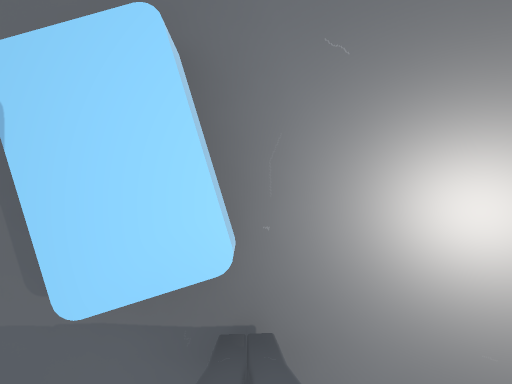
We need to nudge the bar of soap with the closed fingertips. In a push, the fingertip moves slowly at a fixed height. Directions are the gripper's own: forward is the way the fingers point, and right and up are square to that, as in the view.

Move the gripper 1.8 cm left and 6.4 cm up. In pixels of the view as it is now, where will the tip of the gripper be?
[193, 179]

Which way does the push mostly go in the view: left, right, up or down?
up

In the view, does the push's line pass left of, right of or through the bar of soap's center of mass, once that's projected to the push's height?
Right of it

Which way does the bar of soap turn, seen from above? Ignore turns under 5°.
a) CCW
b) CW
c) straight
a

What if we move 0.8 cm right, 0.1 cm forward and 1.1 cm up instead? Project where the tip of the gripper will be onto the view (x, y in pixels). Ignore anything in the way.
[269, 332]

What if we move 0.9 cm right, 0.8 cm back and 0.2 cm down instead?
[275, 382]

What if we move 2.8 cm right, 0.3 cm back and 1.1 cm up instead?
[329, 334]
